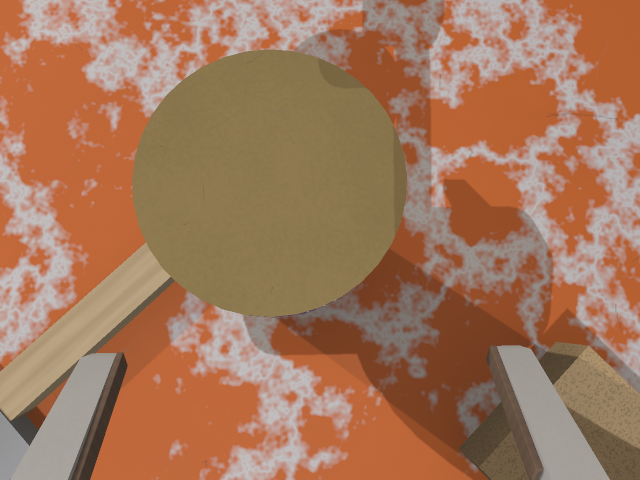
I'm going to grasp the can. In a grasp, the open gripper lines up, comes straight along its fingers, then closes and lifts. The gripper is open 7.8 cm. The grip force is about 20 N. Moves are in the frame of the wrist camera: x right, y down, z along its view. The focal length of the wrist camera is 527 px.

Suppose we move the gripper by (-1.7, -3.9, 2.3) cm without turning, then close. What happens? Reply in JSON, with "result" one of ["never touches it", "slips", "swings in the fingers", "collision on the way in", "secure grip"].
{"result": "secure grip"}

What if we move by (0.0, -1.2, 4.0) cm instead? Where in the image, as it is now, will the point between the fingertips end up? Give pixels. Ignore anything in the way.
(311, 282)

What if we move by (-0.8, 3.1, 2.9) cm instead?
(281, 446)

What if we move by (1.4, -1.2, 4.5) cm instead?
(358, 281)

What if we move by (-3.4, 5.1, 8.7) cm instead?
(223, 439)

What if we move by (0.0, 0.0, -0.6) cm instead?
(305, 360)

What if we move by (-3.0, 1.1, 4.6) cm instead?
(211, 358)

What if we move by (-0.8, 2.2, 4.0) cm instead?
(284, 400)

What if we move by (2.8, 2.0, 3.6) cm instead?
(410, 397)
